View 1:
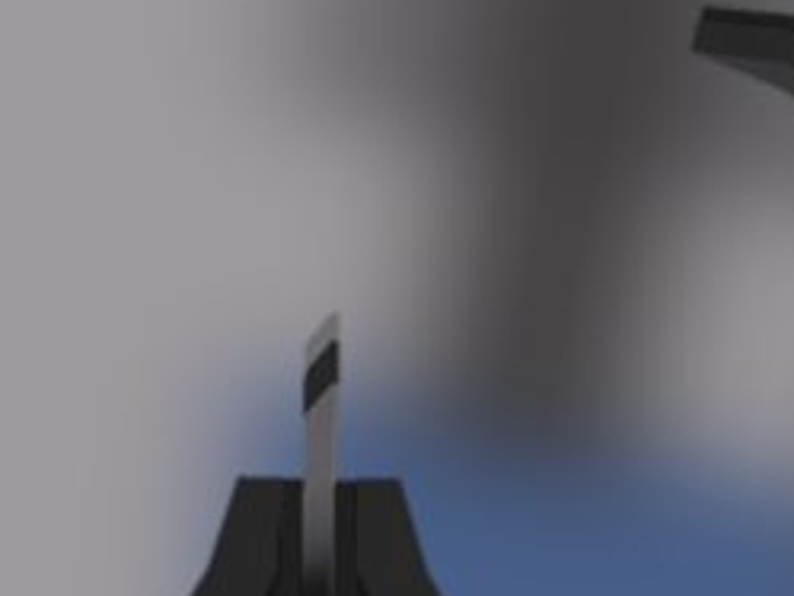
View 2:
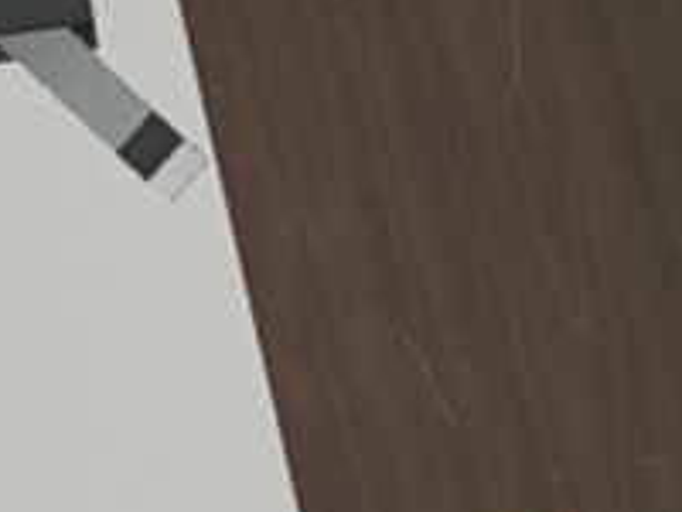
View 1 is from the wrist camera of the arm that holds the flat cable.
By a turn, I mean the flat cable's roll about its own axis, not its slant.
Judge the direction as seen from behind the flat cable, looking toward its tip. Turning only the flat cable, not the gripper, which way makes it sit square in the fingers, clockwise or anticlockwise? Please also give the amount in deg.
anticlockwise, 24 degrees

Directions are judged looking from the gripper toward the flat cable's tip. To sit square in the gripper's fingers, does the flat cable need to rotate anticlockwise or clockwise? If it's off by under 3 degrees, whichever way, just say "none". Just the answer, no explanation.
anticlockwise

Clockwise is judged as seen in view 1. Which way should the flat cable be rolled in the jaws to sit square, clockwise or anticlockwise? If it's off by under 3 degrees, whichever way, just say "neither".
anticlockwise

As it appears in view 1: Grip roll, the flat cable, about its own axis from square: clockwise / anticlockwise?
clockwise
